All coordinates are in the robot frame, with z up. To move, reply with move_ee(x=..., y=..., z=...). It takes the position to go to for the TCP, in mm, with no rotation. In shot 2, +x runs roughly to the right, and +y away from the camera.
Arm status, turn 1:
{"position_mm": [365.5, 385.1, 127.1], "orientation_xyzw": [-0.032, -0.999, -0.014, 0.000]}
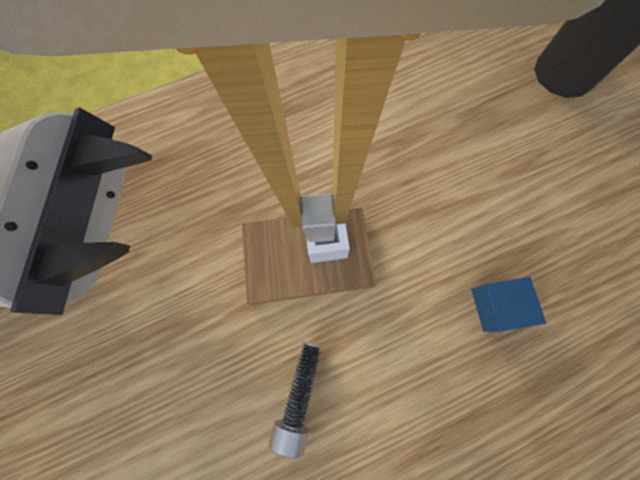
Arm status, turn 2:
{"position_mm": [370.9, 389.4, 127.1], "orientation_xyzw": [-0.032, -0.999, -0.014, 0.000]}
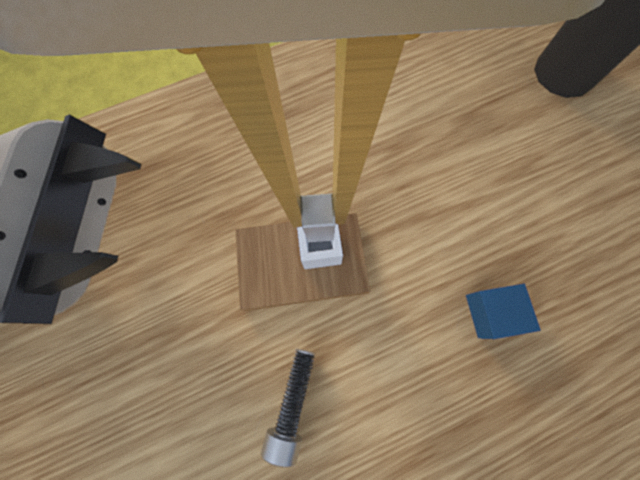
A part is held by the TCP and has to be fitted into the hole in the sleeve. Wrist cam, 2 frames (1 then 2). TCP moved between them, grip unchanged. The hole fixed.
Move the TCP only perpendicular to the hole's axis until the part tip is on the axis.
move_ee(x=369.5, y=388.3, z=127.1)
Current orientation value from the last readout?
[-0.032, -0.999, -0.014, 0.000]
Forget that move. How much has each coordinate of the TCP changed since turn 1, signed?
[5.4, 4.3, 0.0]
